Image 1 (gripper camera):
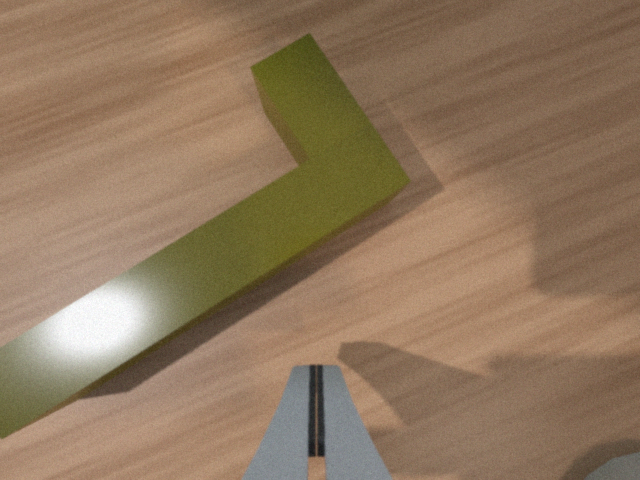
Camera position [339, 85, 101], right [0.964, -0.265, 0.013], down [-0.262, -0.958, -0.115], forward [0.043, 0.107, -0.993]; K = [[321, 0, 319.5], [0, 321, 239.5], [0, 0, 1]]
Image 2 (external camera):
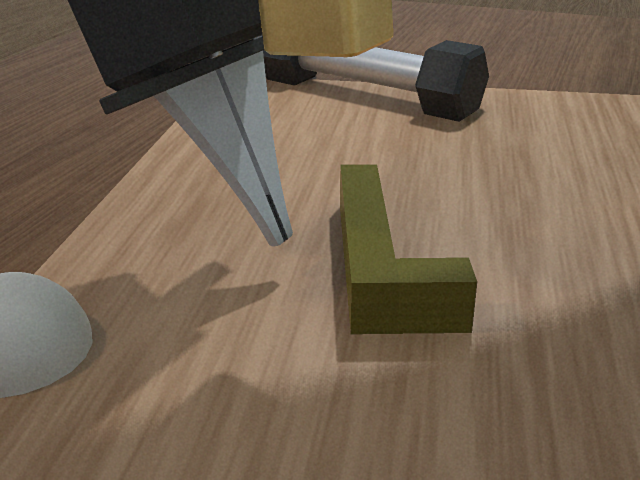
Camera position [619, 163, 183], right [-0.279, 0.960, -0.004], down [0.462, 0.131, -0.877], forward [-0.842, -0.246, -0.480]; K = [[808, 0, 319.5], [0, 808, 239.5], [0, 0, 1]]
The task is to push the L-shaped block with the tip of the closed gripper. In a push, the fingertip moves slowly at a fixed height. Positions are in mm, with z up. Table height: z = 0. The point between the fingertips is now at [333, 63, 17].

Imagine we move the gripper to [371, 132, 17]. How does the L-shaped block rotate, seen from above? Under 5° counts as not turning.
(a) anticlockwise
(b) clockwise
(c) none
a
